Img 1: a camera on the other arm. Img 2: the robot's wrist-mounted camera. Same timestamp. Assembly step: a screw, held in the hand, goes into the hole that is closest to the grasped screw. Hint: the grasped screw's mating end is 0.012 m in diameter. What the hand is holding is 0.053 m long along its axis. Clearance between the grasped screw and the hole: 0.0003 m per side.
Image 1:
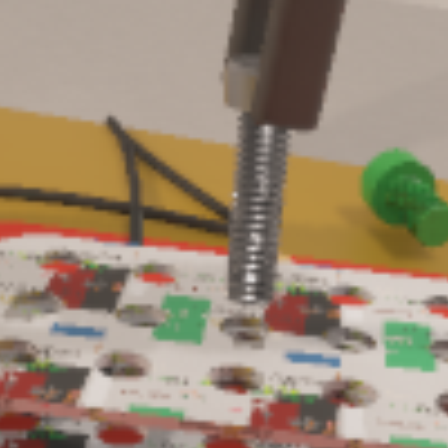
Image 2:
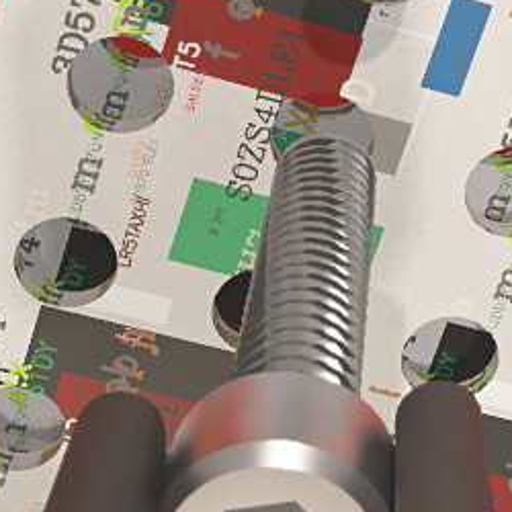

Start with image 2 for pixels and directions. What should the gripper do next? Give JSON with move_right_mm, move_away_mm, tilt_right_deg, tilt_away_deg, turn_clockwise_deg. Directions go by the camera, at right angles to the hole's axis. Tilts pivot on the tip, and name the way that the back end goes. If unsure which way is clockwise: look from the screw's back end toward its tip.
{"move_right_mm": -0.7, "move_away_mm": 0.1, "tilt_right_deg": 3, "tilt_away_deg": 0, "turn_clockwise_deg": 0}
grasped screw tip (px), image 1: (249, 297)
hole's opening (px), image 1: (245, 327)
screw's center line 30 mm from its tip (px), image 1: (260, 171)
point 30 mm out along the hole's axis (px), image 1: (257, 208)
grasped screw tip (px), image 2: (325, 176)
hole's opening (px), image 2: (322, 140)
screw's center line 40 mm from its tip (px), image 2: (289, 427)
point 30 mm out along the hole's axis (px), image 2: (311, 293)
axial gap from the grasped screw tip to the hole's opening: 8.3 mm
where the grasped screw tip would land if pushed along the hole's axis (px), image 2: (327, 139)
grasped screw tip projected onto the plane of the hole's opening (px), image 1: (245, 329)
